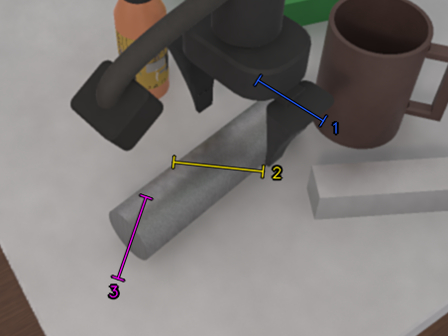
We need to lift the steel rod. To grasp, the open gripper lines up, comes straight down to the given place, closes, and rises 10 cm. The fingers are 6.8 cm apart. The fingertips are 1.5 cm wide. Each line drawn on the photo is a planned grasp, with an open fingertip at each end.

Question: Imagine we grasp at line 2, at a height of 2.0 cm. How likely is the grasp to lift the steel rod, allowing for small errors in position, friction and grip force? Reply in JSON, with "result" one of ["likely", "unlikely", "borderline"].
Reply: {"result": "unlikely"}
